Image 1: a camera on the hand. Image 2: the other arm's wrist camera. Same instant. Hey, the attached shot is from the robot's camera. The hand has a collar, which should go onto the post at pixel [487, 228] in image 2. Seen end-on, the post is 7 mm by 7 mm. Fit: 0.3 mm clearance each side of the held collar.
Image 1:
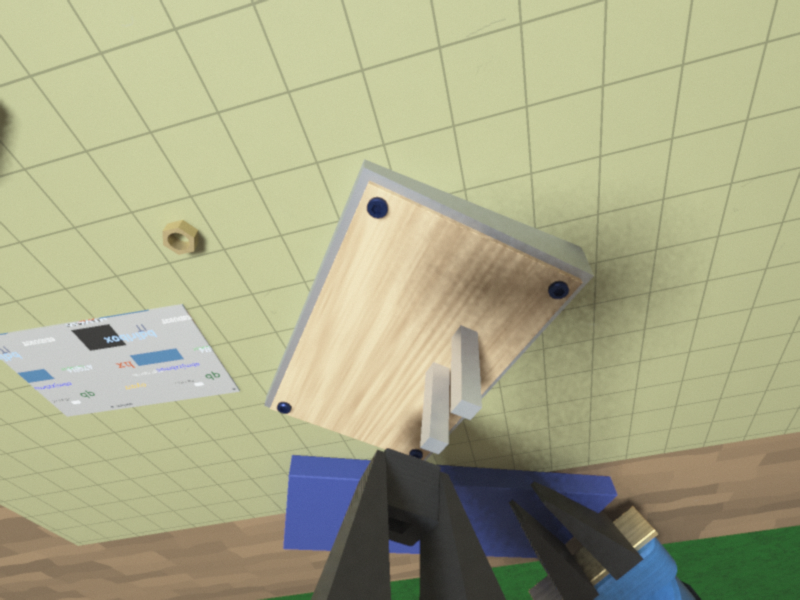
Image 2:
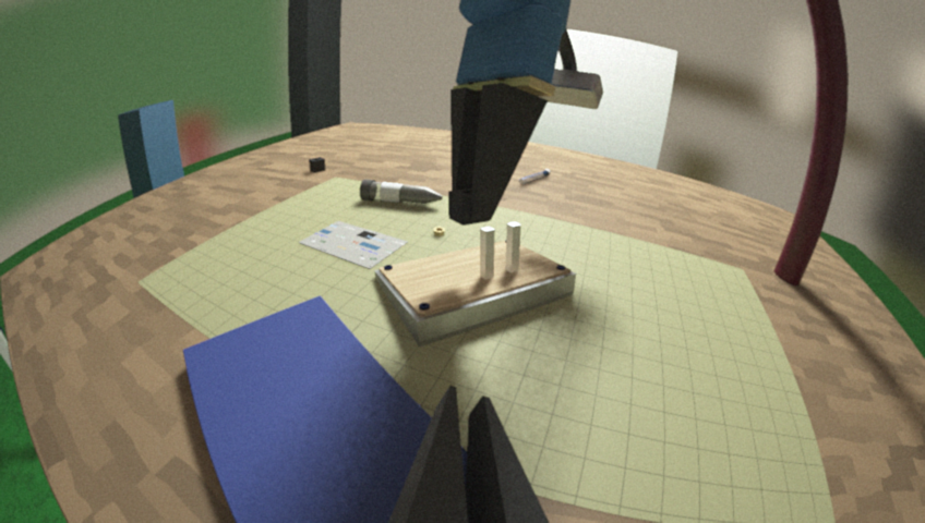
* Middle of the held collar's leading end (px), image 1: [401, 470]
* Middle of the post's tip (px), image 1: [434, 445]
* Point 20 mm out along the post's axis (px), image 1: [431, 503]
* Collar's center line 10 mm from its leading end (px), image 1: [399, 499]
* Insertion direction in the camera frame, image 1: [0.10, -0.61, 0.79]
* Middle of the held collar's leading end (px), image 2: [468, 219]
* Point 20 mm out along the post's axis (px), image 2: [487, 198]
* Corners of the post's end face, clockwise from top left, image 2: [480, 228], [489, 226], [494, 229], [485, 231]
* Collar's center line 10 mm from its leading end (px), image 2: [468, 204]
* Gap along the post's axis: 6.0 mm
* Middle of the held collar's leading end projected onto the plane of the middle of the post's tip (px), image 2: [468, 228]
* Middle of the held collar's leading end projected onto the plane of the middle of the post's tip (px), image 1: [403, 455]
